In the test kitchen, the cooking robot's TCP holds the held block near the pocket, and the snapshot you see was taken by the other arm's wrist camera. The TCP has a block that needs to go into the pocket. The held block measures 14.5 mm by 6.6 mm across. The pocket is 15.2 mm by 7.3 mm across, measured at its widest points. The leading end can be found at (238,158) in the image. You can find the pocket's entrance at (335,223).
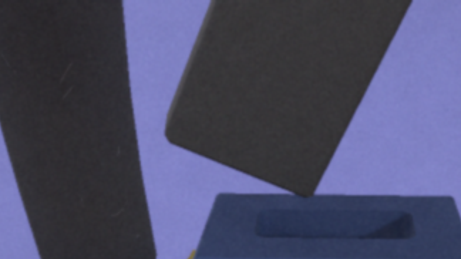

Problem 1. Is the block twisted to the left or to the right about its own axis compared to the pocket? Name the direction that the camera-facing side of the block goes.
Right
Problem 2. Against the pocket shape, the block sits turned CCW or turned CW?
CCW
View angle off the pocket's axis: 68 deg
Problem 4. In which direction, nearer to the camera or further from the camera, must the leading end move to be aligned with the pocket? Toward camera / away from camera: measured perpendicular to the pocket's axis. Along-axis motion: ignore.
Nearer
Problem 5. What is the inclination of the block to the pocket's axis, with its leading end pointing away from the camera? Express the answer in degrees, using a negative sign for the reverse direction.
+4
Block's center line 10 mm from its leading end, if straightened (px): (233,45)
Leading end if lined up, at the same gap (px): (335,161)
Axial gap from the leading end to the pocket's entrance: 6.1 mm
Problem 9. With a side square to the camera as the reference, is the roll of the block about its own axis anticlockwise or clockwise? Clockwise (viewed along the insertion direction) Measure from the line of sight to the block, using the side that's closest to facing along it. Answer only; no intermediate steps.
Anticlockwise
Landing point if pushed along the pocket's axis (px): (242,220)
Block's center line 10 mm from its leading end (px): (283,59)
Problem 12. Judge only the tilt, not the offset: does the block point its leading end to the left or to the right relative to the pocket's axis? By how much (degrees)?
Left, 26 deg
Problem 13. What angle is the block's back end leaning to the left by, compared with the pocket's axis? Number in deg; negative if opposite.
-26
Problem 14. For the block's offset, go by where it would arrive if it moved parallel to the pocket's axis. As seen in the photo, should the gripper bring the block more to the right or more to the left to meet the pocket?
It should bring it more to the right.
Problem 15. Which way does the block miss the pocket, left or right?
left
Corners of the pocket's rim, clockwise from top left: (259,209), (411,211), (416,239), (252,237)
